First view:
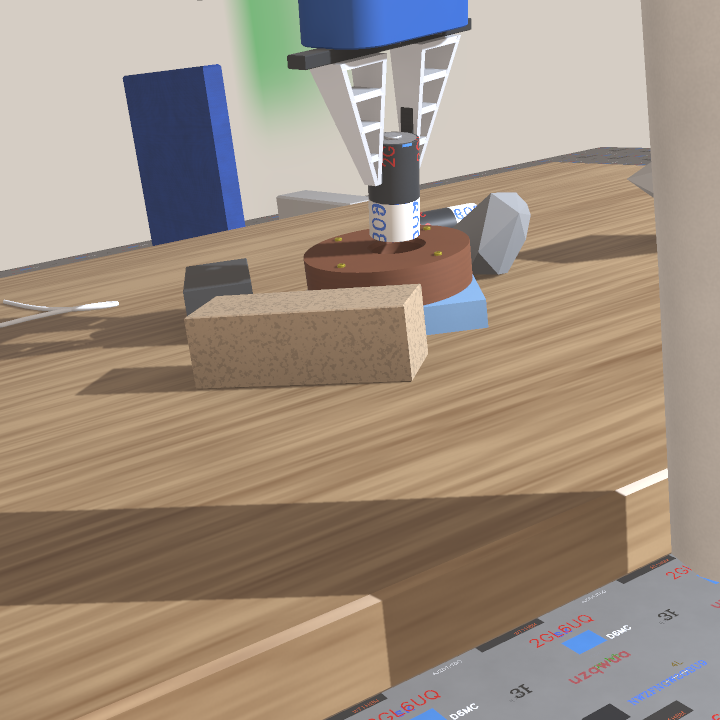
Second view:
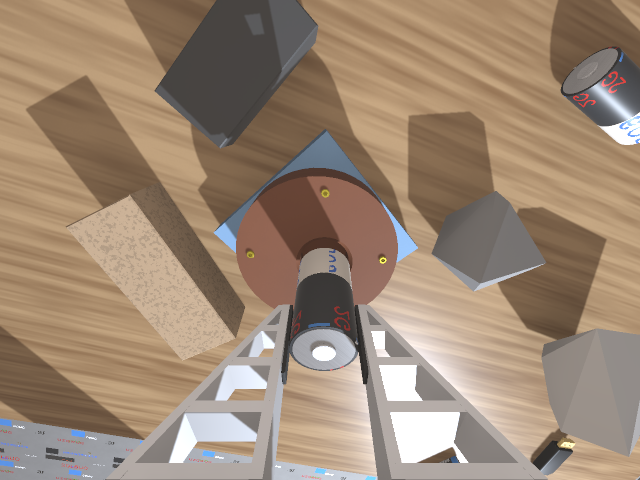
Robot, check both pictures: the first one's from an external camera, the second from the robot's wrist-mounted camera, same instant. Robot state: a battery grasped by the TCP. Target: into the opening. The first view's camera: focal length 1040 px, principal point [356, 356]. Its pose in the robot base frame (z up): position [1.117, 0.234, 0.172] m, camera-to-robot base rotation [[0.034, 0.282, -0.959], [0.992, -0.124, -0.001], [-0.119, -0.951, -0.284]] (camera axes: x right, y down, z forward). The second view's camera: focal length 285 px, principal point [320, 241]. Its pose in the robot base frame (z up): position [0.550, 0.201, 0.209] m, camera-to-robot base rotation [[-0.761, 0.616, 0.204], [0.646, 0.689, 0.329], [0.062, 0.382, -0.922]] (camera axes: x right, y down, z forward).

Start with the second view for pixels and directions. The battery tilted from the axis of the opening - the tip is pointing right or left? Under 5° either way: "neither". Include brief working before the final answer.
Tip at [324, 268]
50 mm back along its center line: [323, 350]
If it were straight, that would be at [326, 339]
The difference has a component of 3.0 px left
At about 2.73 px/mm, that's 3.0 / 2.73 = 1.1 mm
Its tail end leans asin(1.1 / 50) = 1° that way, so its tip points right
=> neither

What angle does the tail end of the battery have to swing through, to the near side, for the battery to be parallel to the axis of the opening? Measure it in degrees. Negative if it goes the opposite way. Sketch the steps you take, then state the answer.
If it were straight, the battery would be seen about 31° from end-on
It's seen about 38° from end-on
Its tail end leans 38 - 31 = 7° to the far side, so its tip points to the near side
=> 7
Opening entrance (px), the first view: [396, 245]
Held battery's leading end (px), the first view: [394, 234]
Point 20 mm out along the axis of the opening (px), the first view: [392, 207]
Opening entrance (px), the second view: [324, 262]
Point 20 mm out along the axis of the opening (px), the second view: [324, 283]
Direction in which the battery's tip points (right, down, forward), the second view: [0.02, -0.53, 0.85]
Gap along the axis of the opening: 6.1 mm
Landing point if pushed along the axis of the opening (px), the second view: [324, 262]
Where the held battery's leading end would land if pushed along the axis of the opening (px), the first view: [396, 245]
